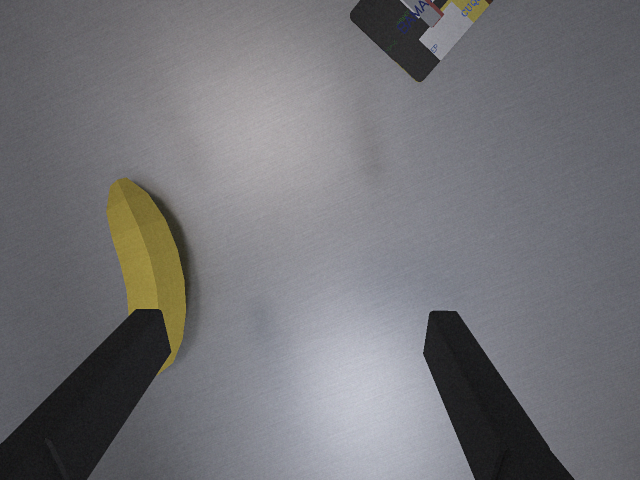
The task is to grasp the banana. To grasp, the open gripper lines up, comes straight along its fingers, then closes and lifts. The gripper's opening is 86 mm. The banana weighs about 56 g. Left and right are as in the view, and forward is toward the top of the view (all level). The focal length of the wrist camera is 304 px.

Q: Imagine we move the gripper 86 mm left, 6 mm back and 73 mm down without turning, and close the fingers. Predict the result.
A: It's held firmly, and lifts cleanly.

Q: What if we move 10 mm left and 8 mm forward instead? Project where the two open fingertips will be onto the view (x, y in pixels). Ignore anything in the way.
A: (137, 308) and (396, 310)
